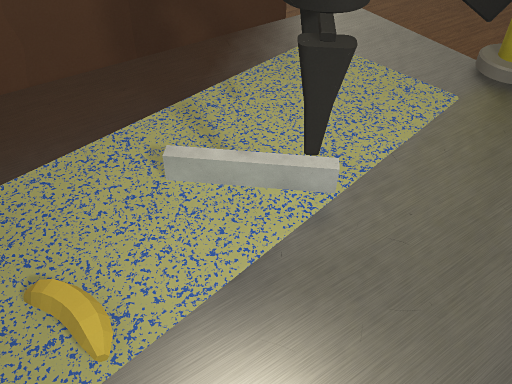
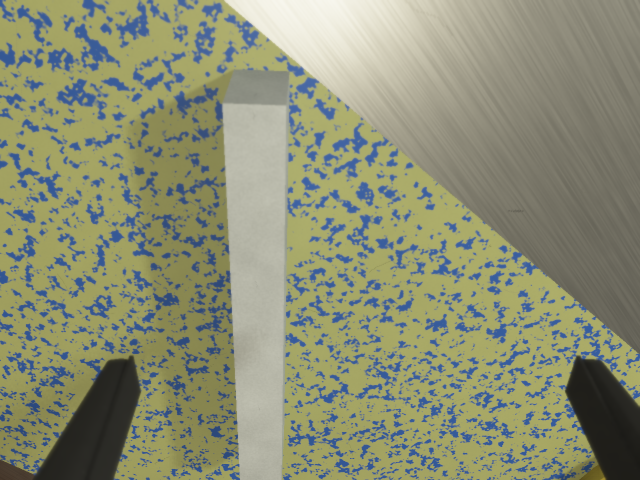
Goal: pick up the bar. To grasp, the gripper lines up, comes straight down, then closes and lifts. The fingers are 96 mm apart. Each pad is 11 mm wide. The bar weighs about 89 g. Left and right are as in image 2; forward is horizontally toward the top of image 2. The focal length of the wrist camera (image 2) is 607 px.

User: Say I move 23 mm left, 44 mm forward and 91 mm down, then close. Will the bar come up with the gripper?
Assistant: No

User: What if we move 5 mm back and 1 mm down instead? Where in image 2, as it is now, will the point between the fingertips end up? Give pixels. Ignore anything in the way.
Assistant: (354, 385)

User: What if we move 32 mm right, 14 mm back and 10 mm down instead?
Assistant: (479, 381)
